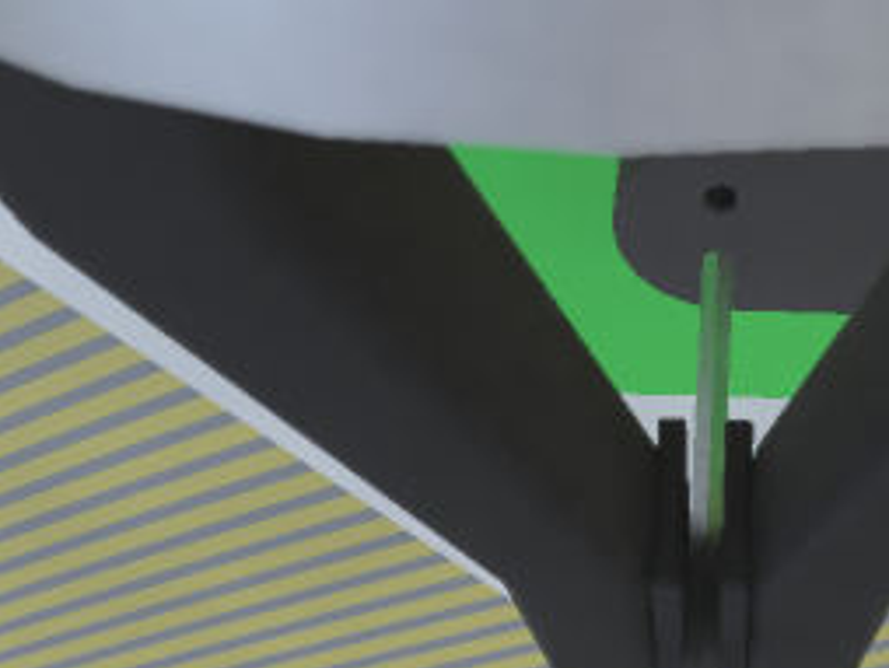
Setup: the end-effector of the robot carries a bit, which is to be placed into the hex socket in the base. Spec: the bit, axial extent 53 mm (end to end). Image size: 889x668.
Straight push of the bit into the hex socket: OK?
Yes. It's lined up and straight, so slide it straight in.

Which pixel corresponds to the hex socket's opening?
(721,199)

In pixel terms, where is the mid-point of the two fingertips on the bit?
(704,611)

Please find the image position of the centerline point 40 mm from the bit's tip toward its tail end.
(702,627)

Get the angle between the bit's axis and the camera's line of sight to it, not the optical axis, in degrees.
45°

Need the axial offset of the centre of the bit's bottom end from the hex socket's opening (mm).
8.1 mm

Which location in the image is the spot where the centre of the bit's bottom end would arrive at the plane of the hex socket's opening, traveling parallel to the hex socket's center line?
(721,199)
